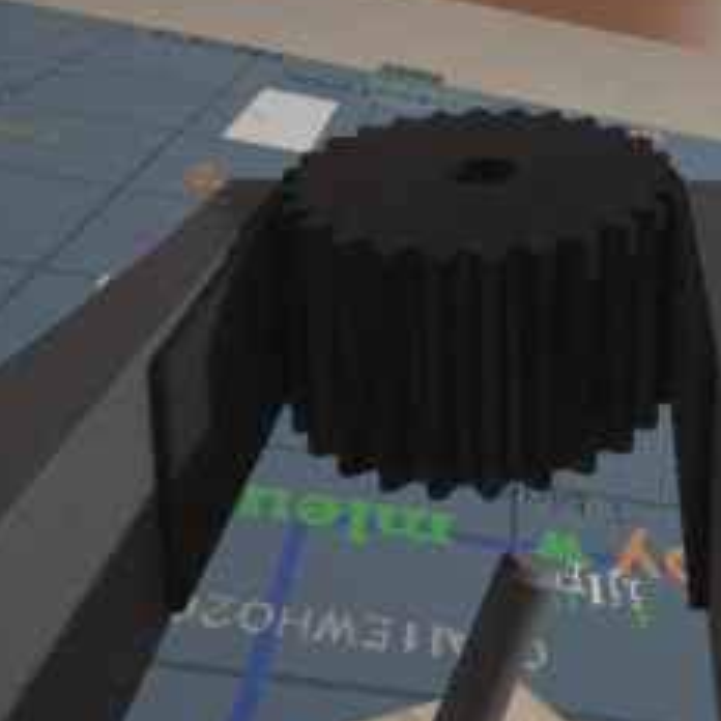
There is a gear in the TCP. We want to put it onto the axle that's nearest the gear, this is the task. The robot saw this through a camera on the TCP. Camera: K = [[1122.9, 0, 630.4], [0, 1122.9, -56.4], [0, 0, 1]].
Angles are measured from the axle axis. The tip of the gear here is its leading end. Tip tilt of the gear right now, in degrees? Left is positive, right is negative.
-20°

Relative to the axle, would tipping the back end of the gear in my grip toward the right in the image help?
Yes

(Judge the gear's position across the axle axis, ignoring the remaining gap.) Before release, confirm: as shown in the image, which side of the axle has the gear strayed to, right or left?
Left

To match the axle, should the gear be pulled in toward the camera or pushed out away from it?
Pulled in

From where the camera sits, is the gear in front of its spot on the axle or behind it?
behind

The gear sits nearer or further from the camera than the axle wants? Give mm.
Further, 1.1 mm.

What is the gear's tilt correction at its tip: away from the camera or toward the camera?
The tip needs 21° toward the camera.
